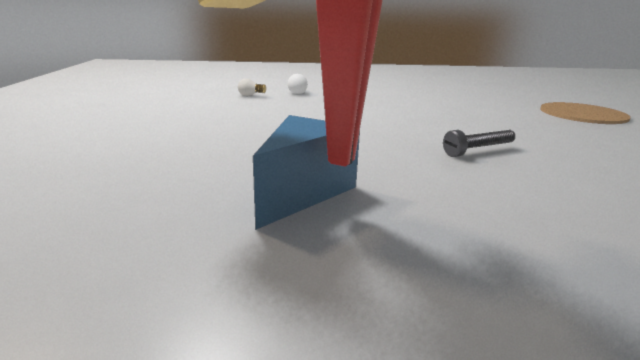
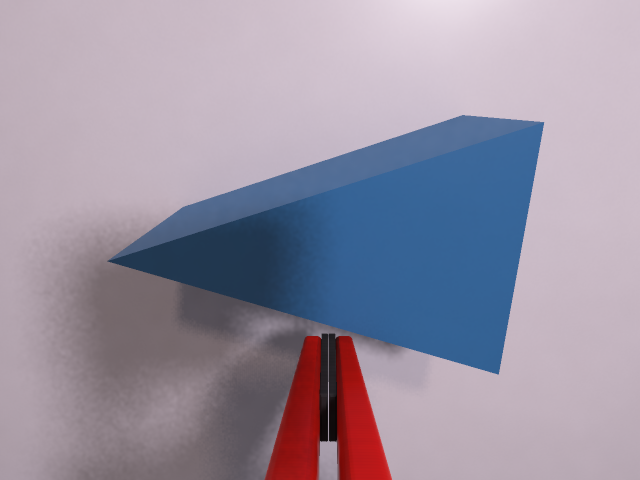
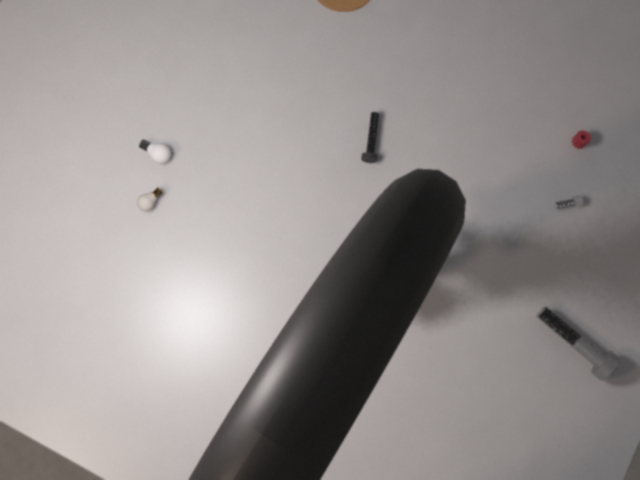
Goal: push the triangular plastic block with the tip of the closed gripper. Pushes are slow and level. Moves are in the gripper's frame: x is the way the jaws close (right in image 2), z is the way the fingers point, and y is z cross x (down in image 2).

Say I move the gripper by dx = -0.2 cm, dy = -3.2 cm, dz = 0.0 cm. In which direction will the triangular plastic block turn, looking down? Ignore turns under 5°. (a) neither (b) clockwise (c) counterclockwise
b
